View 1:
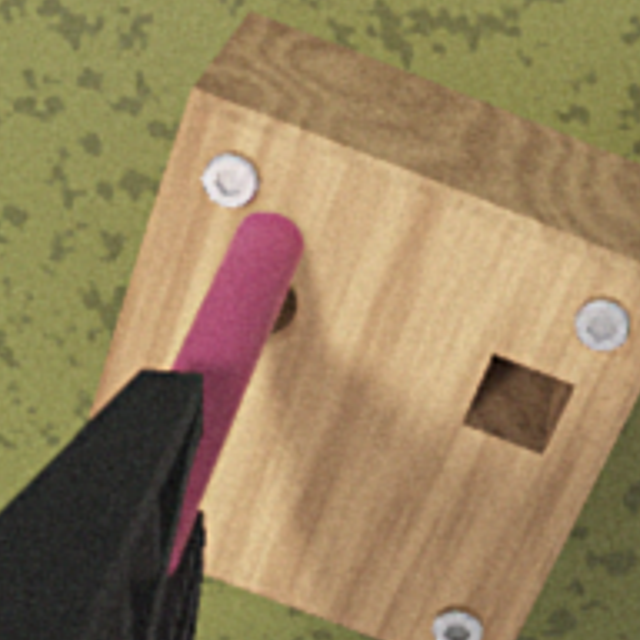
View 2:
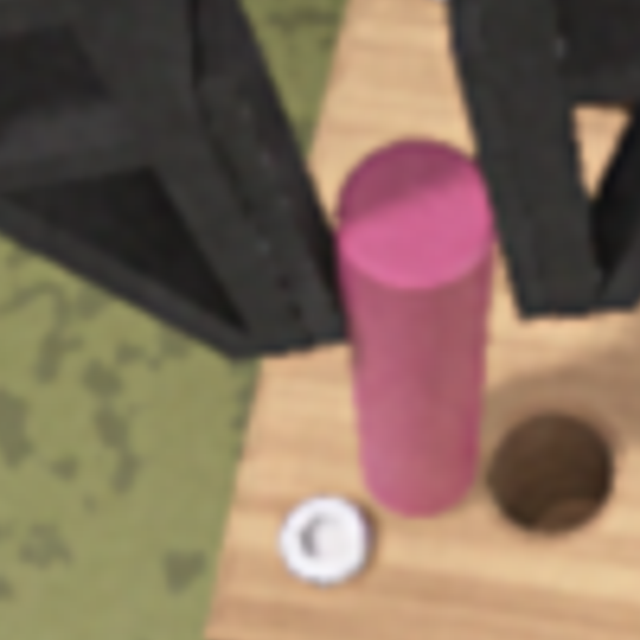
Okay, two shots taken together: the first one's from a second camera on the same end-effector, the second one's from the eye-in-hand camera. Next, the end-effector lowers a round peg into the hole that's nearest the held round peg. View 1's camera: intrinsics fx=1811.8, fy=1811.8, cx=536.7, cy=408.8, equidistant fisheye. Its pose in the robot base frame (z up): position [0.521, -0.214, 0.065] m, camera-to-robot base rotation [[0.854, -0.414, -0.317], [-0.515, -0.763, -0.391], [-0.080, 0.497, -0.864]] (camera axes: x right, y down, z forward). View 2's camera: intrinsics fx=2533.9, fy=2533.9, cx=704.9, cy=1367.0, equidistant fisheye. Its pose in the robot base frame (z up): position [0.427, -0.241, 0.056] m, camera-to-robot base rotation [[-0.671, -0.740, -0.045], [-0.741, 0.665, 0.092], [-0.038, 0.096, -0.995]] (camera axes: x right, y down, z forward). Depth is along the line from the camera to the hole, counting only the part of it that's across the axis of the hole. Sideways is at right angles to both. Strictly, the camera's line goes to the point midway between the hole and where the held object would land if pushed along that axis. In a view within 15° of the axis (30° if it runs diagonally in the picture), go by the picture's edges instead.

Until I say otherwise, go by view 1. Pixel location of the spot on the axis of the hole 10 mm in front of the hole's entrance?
(230, 362)

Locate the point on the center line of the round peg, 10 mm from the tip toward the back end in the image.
(239, 309)

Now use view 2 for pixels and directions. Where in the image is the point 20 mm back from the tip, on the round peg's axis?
(417, 349)

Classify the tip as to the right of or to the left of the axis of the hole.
Left

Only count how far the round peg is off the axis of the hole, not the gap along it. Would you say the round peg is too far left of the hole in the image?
Yes

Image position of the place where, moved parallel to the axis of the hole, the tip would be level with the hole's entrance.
(420, 466)

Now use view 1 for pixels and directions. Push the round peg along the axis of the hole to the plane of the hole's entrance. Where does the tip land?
(272, 236)

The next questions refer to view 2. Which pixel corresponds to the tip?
(418, 464)

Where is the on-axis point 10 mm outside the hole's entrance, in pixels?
(528, 415)

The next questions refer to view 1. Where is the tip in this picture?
(270, 239)

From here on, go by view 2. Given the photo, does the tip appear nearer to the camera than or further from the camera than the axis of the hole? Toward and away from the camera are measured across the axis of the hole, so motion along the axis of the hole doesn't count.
Further

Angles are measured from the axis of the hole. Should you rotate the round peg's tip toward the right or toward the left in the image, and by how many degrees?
Toward the right, 7°

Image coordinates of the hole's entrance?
(550, 471)

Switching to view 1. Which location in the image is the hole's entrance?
(257, 304)

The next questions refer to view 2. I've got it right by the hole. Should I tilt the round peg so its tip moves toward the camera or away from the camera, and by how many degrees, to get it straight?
Tip toward the camera, 4°

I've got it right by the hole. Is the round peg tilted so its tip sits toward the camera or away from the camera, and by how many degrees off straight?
Tip away from the camera, 4°
